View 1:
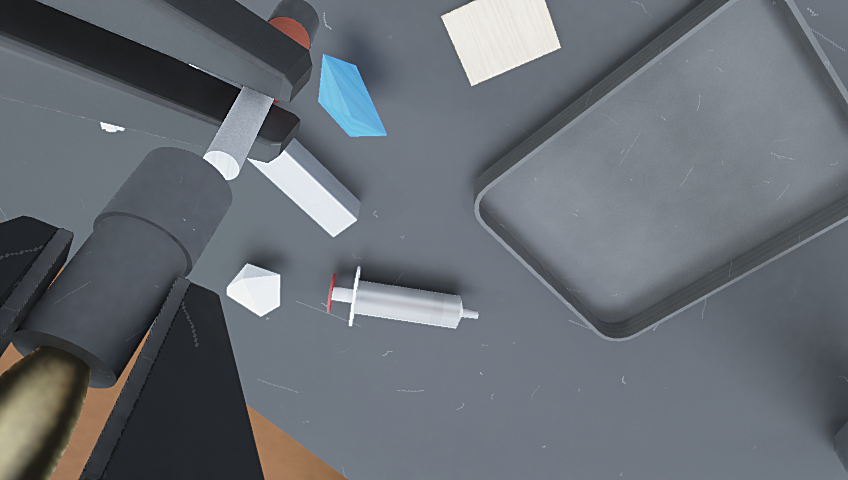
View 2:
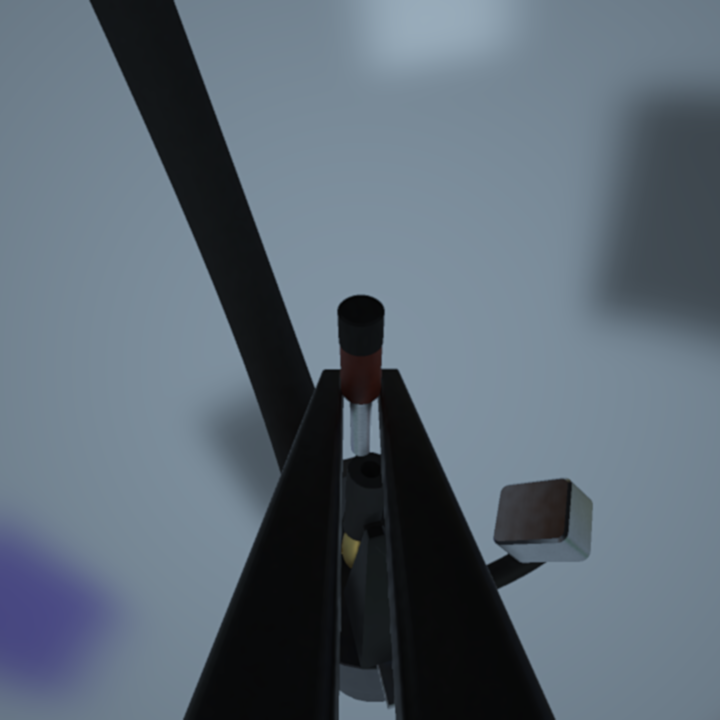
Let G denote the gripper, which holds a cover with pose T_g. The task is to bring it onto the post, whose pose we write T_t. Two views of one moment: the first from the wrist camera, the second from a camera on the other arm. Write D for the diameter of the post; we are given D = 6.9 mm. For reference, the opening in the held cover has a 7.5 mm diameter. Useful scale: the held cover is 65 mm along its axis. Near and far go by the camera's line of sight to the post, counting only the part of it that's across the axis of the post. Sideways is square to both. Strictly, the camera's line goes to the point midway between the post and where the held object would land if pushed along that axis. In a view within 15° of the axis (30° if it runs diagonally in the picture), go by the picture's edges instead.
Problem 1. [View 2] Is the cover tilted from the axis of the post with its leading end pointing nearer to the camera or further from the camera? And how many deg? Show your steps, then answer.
Leading end at [370, 469]
50 mm back along its center line: [357, 543]
If it were straight, that would be at [369, 531]
The difference has a component of 12.4 px nearer to the camera
At about 2.31 px/mm, that's 12.4 / 2.31 = 5.4 mm
Its back end leans asin(5.4 / 50) = 6° that way, so its leading end points further from the camera
So: 6° further
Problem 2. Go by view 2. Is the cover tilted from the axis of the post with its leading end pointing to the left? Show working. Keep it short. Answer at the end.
Leading end at [370, 469]
50 mm back along its center line: [357, 543]
If it were straight, that would be at [369, 531]
The difference has a component of 11.0 px to the left
At about 2.4 px/mm, that's 11.0 / 2.4 = 4.6 mm
Its back end leans asin(4.6 / 50) = 5° that way, so its leading end points to the right
So: no
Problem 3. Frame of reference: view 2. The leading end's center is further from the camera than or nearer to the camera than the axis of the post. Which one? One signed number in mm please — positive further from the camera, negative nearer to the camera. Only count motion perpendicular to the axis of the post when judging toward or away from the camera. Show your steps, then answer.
View 2: leading end at [370, 469], post at [360, 447]
View 1: leading end at [189, 182], post at [221, 165]
Let g be the gap along the axis, d the offset away from view 2's camera, and s the offset to the right in view 2
s ≈ 3.5 mm
In view 2 it looks 7.6 mm out along the axis: 0.55 g - 0.84 d + 0.01 s = 7.6
In view 1 it looks -3.4 mm across the axis (right is positive): 0.96 d - 0.28 s = -3.4
Solving: g = 9.9 mm, d = -2.5 mm
So: -2.5
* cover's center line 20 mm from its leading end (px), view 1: [128, 269]
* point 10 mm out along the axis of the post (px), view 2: [360, 462]
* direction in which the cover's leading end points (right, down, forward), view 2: [0.10, -0.74, -0.66]
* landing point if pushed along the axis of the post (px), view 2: [371, 453]
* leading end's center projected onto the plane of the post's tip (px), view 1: [208, 147]
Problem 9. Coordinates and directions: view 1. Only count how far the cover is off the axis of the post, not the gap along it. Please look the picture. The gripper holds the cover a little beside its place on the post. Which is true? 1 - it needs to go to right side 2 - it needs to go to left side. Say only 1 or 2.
1
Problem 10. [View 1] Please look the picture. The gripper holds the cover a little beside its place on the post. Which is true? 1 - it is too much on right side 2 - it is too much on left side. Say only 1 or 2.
2
